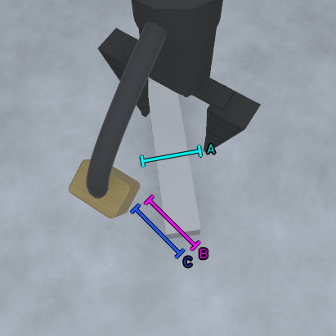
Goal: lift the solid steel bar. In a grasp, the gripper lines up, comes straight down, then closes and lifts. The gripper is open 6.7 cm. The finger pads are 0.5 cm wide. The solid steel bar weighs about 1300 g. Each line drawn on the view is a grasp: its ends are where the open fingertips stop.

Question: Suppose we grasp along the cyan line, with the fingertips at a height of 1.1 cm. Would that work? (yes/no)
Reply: yes
